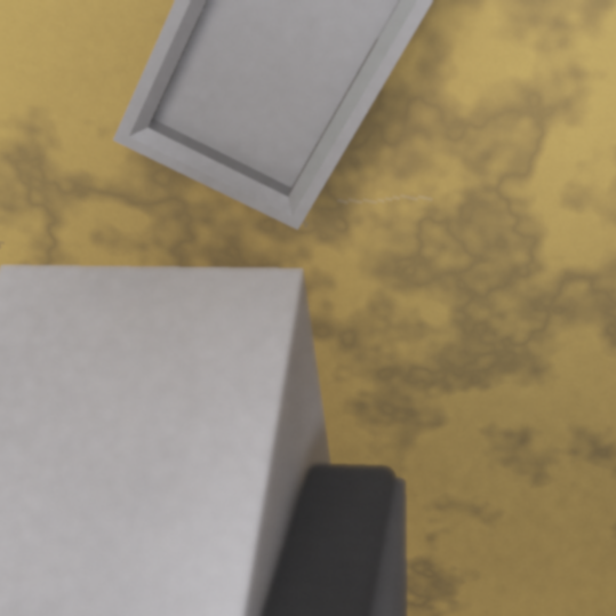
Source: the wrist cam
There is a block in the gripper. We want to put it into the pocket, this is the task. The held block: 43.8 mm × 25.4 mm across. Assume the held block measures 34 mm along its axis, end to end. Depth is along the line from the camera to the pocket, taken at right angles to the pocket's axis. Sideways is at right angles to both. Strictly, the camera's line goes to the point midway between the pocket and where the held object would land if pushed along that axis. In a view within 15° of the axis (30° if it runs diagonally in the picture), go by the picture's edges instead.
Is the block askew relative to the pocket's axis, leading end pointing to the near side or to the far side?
near side
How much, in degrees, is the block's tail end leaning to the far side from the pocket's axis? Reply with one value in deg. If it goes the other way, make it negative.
7
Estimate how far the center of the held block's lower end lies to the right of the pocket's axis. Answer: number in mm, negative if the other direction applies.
7.3
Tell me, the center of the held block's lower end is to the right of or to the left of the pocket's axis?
right
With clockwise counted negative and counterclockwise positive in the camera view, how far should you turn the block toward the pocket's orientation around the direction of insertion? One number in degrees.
-30°
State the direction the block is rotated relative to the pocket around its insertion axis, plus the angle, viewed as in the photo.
counterclockwise, 30°
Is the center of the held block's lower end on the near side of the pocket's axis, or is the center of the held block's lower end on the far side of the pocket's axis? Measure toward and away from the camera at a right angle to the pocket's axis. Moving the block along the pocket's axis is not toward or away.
near side
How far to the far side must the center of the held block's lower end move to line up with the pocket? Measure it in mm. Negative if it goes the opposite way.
4.9
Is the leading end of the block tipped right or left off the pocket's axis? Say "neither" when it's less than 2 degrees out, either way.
left
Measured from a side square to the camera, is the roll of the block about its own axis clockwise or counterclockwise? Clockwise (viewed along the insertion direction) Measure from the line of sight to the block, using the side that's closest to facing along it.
counterclockwise
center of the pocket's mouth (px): (269, 66)
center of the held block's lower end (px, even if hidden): (197, 423)
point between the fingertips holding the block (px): (166, 568)
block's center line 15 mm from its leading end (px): (167, 553)
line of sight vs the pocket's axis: 28 degrees
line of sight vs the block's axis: 53 degrees
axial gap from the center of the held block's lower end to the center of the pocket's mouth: 85.5 mm
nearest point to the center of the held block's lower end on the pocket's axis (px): (113, 432)
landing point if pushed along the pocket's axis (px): (322, 59)
